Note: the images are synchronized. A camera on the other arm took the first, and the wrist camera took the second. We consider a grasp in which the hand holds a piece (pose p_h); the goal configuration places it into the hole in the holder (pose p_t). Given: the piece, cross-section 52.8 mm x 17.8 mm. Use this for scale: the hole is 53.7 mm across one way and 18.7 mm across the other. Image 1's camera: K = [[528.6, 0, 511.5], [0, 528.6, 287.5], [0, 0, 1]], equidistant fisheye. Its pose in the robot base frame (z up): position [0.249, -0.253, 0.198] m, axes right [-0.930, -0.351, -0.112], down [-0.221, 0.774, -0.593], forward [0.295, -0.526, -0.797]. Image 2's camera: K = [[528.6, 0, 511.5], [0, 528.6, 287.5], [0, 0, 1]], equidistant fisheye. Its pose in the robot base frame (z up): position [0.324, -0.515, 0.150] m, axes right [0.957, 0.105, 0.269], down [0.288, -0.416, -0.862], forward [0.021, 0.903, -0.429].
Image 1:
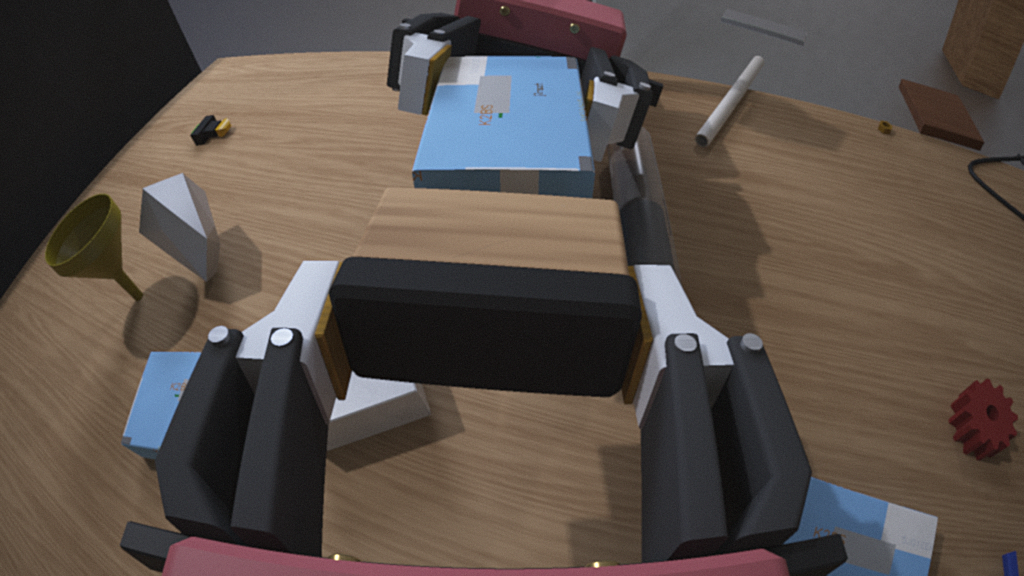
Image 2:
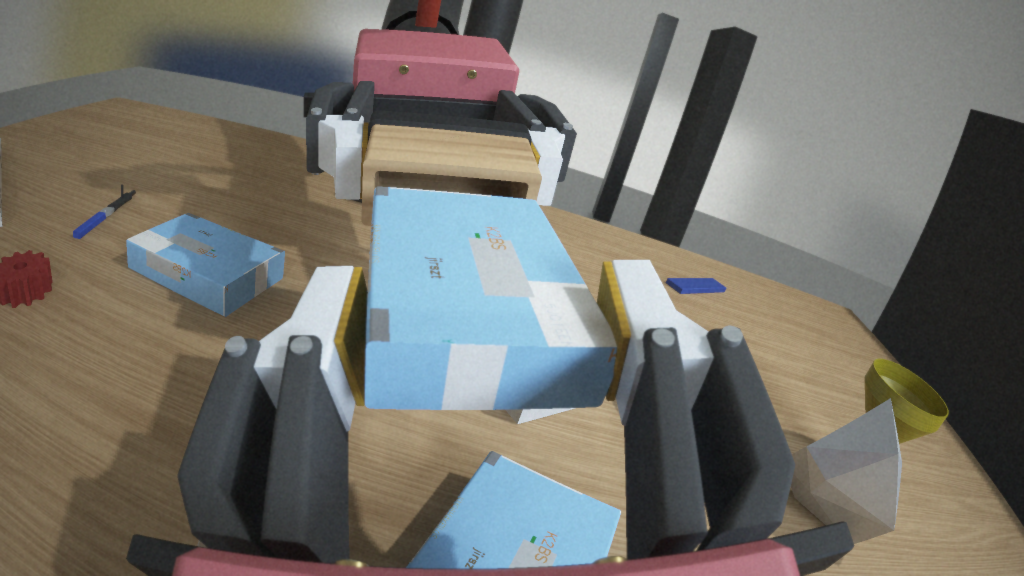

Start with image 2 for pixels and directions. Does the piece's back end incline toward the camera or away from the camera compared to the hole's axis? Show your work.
Leading end at x=454, y=217
50 mm back along its center line: x=476, y=306
If it were straight, that would be at x=463, y=328
The difference has a component of 19.1 px toward the camera
At about 2.91 px/mm, that's 19.1 / 2.91 = 6.6 mm
Its back end leans asin(6.6 / 50) = 8° that way, so its leading end points away from the camera
Answer: Toward
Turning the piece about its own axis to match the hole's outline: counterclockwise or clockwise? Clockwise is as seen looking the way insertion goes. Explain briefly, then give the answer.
Across its leading end, its midline runs from x=372, y=212 to x=531, y=224
Matched to the hole, that would run from x=372, y=214 to x=532, y=222
So it's rolled about 2° clockwise
Answer: Counterclockwise
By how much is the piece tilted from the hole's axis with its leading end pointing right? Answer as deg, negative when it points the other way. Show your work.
Leading end at x=454, y=217
50 mm back along its center line: x=476, y=306
If it were straight, that would be at x=463, y=328
The difference has a component of 14.7 px right
At about 4.06 px/mm, that's 14.7 / 4.06 = 3.6 mm
Its back end leans asin(3.6 / 50) = 4° that way, so its leading end points left
Answer: -4
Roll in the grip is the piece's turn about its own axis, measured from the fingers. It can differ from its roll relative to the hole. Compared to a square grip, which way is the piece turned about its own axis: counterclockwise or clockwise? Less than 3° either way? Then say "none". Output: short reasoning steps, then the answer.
Across its leading end, its midline runs from x=372, y=212 to x=531, y=224
Square in the fingers, that would run from x=372, y=226 to x=533, y=210
So it's rolled about 11° clockwise
Answer: Clockwise
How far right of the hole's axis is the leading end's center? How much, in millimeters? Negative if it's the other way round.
0.9
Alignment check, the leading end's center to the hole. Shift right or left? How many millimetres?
Left, 0.9 mm
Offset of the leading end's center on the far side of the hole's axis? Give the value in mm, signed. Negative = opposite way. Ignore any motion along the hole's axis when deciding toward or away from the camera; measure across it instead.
-2.9
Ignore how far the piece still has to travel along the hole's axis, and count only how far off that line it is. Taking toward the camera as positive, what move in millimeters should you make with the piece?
-2.9 mm
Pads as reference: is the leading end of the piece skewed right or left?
Left
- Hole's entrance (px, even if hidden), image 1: x=499, y=234
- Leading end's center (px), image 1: x=503, y=193
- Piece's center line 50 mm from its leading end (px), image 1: x=508, y=107
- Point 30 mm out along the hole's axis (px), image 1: x=507, y=179
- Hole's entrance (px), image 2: x=450, y=199
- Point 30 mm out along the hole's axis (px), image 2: x=453, y=250
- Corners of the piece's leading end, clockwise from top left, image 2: x=374, y=186, x=537, y=200, x=526, y=247, x=370, y=237
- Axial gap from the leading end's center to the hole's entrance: 16.7 mm
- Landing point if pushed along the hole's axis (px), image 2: x=452, y=191
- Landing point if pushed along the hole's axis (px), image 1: x=498, y=225
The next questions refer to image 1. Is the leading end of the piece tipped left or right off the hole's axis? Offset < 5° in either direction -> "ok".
ok
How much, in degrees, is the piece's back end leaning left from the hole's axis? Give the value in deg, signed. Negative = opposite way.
4
